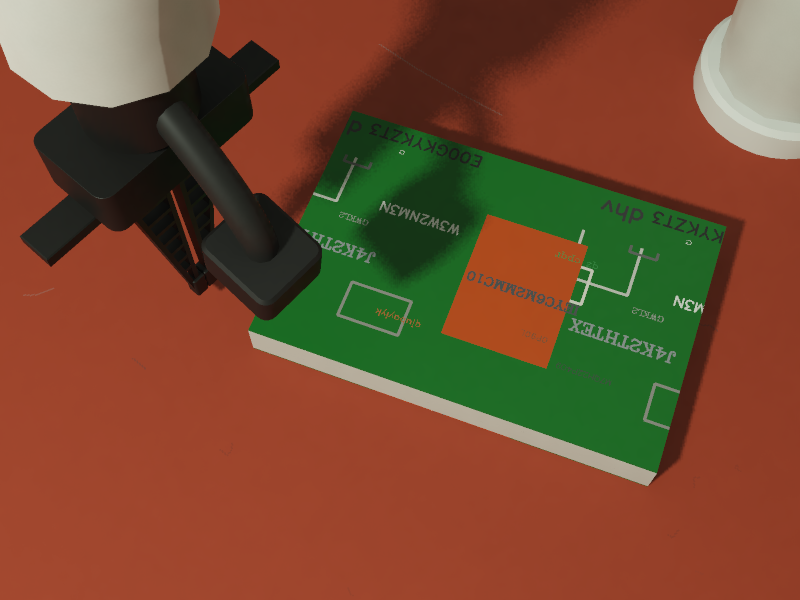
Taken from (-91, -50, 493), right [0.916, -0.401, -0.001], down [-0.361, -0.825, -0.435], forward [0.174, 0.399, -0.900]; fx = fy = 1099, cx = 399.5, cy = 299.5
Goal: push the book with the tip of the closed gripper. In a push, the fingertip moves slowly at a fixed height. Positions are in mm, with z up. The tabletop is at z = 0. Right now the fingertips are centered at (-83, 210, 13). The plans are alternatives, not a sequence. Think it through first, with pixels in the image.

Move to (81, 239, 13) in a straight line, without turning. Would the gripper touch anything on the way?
Path of the gripper's tip: (204, 282) to (482, 125)
Height above the table: 13 mm to 13 mm
After 48 mm, a finger hits the book at (299, 223).
Answer: Yes

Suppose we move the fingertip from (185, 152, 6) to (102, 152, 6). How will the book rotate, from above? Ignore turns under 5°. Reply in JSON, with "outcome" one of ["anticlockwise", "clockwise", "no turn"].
Center of mass: (491, 287)
Path: (735, 195) to (592, 251)
The line of the push goes through the center of mass.
The fingertip meets that side 46° from head-on, so it slides along it, and the force ends up left of the center of mass.
That turns it clockwise.
Answer: {"outcome": "clockwise"}

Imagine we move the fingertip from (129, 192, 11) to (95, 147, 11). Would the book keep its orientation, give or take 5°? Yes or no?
Center of mass: (491, 287)
Path: (603, 165) to (585, 259)
Looking along the push, its line passes 42 mm left of the center of mass.
Pushing on the left turns it clockwise.
Answer: No

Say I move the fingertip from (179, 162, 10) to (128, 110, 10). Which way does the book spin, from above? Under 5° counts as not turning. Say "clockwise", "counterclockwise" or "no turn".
Center of mass: (491, 287)
Path: (716, 178) to (681, 297)
Looking along the push, its line passes 89 mm left of the center of mass.
Pushing on the left turns it clockwise.
Answer: clockwise

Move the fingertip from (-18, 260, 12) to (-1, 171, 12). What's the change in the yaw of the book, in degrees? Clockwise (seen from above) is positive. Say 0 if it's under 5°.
Center of mass: (491, 287)
Path: (291, 159) to (388, 287)
Looking along the push, its line passes 42 mm right of the center of mass.
Pushing on the right turns it counterclockwise.
Answer: -14

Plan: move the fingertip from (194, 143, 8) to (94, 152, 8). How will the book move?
Center of mass: (491, 287)
Path: (760, 200) to (578, 255)
Looking along the push, its line passes 4 mm right of the center of mass.
The fingertip meets that side 51° from head-on, so it slides along it, and the force ends up left of the center of mass.
That turns it clockwise.
Answer: It slides, and turns clockwise by about 15° (seen from above).
